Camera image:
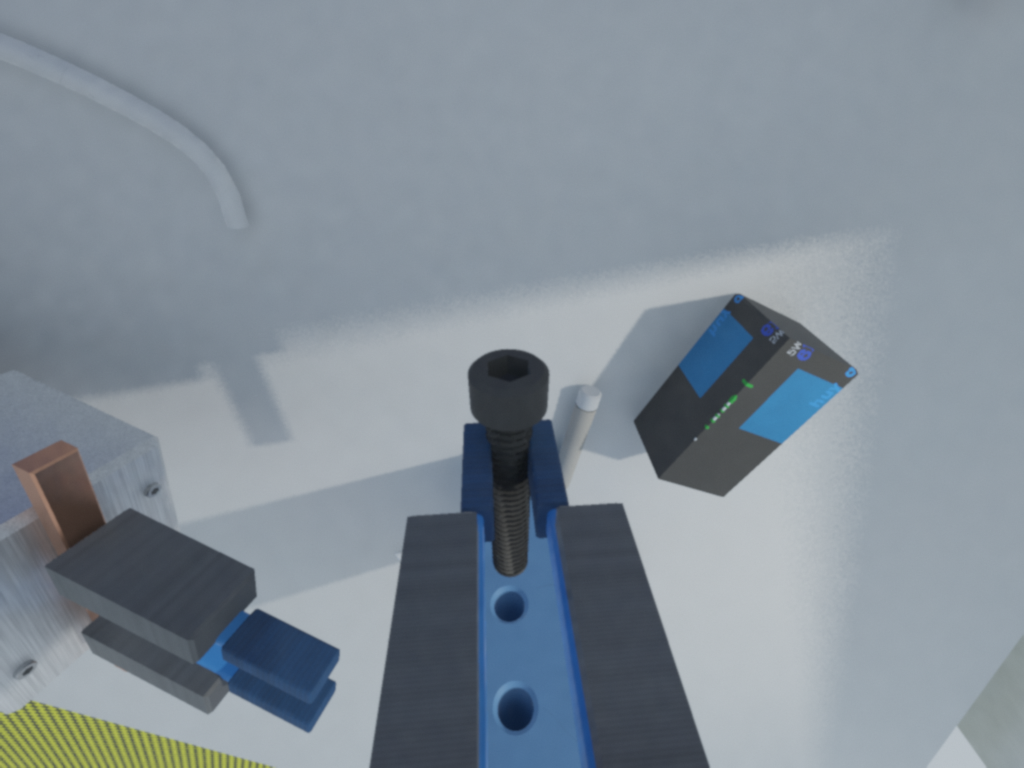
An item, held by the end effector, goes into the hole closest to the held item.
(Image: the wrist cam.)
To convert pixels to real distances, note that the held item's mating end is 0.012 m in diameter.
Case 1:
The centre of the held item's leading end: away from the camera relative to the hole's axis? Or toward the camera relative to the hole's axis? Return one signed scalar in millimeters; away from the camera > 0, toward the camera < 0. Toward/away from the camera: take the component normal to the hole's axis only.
-5.8
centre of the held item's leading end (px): (510, 561)
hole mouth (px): (509, 604)
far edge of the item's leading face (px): (510, 545)
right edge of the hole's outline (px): (524, 603)
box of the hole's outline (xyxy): [493, 589, 524, 620]
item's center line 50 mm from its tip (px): (509, 455)
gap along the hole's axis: 40.5 mm
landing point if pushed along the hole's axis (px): (510, 619)
